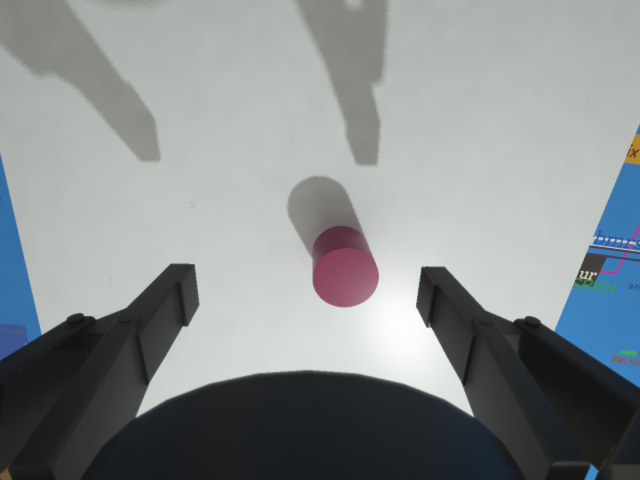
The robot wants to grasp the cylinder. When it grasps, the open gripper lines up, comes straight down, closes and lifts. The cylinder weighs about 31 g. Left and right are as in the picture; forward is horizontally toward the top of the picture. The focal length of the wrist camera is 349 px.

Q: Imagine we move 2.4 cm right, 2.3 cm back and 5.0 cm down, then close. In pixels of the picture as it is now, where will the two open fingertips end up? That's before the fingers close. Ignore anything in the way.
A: (267, 278) and (430, 279)

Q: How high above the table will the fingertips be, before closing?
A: 1.2 cm

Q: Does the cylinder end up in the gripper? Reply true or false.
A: true

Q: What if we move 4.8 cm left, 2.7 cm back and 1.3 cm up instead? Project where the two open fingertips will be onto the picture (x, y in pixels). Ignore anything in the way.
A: (85, 354) and (313, 355)

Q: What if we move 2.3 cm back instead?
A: (203, 329) and (413, 330)
